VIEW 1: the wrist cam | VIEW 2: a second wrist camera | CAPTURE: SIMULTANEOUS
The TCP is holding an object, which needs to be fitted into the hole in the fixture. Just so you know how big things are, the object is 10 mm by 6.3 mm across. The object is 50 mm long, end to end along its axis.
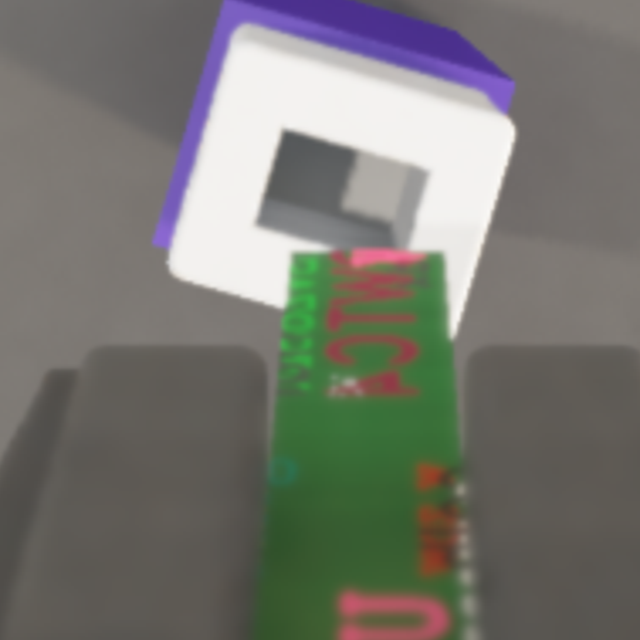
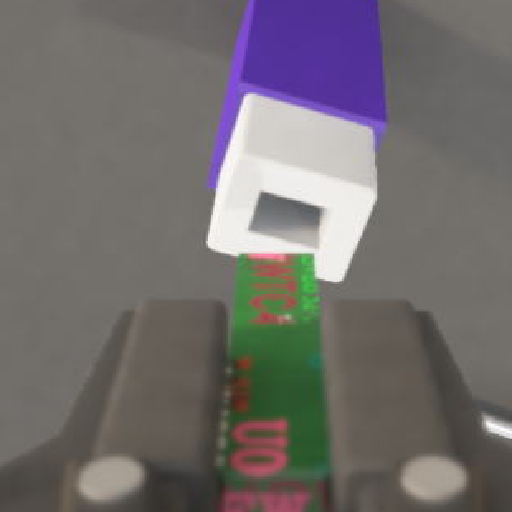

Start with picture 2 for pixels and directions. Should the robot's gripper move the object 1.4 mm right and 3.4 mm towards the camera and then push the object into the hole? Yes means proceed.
No. That move goes the wrong way. Swing the object's tail end 13° away from the camera, pivoting on its tip. Twist it 17° clockwise, as seen from its tail end. Move the object 1.4 mm right and 3.4 mm away from the camera. Then guide it straight in.
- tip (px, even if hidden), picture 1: [367, 291]
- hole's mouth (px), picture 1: [341, 198]
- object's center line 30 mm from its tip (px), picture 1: [365, 526]
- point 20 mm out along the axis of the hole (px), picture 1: [351, 244]
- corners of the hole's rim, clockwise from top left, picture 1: [281, 126], [431, 169], [401, 269], [251, 226]
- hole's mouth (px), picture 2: [290, 221]
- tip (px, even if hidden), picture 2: [276, 272]
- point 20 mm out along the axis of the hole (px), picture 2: [284, 305]
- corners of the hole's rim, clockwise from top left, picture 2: [261, 190], [334, 211], [319, 251], [247, 231]
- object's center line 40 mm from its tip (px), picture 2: [275, 440]
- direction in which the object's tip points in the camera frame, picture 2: [-0.01, -0.30, 0.96]
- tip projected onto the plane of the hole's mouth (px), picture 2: [282, 201]
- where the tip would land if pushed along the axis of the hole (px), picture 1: [357, 245]
